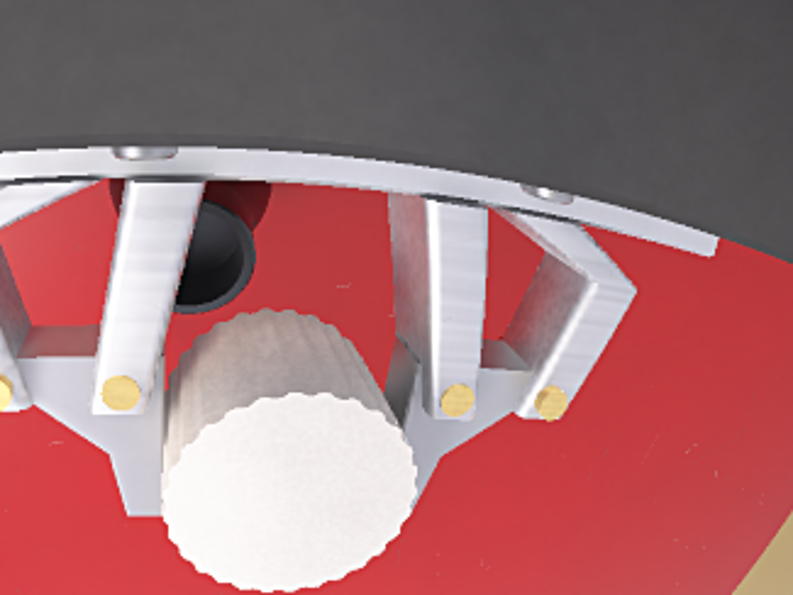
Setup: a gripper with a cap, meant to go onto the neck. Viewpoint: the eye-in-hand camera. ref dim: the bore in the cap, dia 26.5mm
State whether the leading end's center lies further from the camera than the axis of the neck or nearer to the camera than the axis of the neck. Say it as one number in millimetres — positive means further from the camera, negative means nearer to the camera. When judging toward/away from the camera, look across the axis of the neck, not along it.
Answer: +8.5

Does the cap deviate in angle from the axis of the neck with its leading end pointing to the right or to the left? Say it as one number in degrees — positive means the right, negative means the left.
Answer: -3.1

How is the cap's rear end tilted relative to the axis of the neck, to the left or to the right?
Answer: right

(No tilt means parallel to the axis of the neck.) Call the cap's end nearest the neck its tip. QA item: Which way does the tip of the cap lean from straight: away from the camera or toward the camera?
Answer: The tip leans 10.0° away from the camera.

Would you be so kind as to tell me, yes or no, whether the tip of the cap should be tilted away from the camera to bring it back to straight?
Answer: No

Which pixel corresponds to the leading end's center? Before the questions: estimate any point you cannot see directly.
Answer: (268, 405)

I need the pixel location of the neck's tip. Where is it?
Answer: (188, 259)

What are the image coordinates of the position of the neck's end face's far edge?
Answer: (193, 313)

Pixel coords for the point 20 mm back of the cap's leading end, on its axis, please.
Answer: (289, 490)

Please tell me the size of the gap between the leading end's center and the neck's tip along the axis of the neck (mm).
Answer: 31.2 mm

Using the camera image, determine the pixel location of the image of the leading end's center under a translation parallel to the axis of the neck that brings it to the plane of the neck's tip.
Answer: (254, 295)

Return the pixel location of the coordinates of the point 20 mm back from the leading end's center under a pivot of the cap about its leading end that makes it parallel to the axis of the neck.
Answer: (280, 511)

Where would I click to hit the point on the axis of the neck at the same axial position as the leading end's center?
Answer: (185, 364)
